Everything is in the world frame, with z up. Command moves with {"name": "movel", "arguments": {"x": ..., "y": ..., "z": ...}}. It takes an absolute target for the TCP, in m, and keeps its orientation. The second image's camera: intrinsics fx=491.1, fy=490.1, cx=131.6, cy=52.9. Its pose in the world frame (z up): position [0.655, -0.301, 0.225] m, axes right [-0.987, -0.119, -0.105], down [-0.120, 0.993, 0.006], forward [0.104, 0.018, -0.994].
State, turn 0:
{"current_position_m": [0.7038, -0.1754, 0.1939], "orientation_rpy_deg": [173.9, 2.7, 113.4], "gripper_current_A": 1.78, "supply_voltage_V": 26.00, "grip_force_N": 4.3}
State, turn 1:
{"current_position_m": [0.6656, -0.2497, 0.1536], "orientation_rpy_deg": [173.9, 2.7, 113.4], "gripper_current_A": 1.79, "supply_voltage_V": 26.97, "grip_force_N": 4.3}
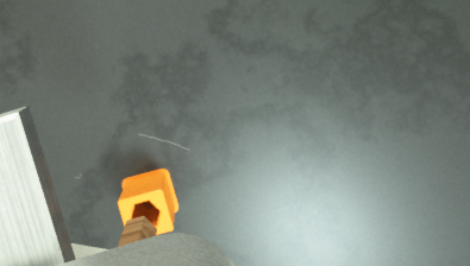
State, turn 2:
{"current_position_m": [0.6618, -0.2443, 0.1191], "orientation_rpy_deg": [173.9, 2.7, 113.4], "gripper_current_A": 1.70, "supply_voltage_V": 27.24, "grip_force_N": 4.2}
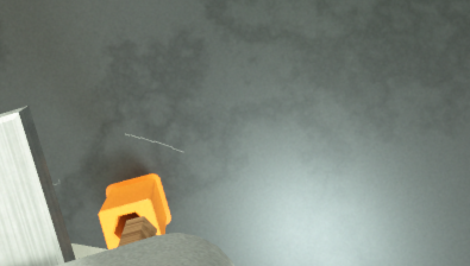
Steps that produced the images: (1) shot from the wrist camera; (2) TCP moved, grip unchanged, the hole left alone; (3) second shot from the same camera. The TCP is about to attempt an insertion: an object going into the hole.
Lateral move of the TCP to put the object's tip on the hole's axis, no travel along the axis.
{"name": "movel", "arguments": {"x": 0.6668, "y": -0.2339, "z": 0.1191}}
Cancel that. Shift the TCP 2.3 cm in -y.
{"name": "movel", "arguments": {"x": 0.6618, "y": -0.2673, "z": 0.1191}}
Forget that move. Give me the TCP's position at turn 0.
[0.7038, -0.1754, 0.1939]
